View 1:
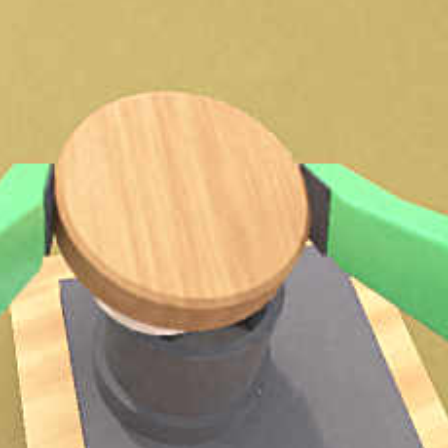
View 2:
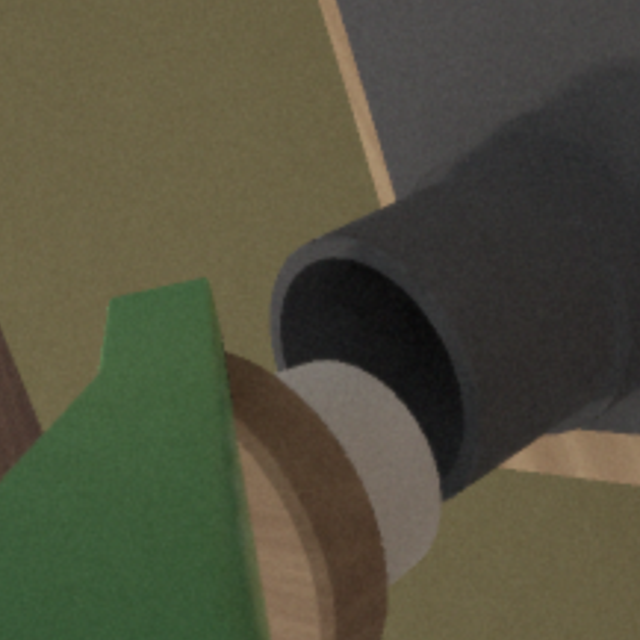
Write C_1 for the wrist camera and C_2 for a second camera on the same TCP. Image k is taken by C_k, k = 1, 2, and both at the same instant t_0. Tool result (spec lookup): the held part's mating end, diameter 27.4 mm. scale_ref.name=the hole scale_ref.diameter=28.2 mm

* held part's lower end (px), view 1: (156, 267)
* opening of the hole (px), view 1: (195, 276)
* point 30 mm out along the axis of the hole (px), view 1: (218, 171)
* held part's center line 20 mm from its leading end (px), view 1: (179, 204)
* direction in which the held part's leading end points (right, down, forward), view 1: [-0.12, 0.55, 0.82]
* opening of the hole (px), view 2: (367, 377)
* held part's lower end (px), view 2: (350, 470)
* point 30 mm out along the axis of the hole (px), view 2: (157, 495)
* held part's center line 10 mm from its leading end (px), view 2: (287, 504)
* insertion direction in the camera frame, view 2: [0.78, -0.41, 0.46]
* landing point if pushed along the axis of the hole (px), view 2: (392, 444)
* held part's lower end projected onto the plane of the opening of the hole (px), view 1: (153, 288)

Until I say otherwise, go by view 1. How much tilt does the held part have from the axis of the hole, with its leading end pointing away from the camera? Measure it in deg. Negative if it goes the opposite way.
3

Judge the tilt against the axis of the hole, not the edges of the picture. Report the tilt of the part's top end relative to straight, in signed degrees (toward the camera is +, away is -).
+3°

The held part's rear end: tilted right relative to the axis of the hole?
yes

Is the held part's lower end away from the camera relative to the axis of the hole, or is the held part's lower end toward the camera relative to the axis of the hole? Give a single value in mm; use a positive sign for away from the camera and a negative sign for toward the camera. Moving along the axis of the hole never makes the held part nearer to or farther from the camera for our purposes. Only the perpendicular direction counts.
-4

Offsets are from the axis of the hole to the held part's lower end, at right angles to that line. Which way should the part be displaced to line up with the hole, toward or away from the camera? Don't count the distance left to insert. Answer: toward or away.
away
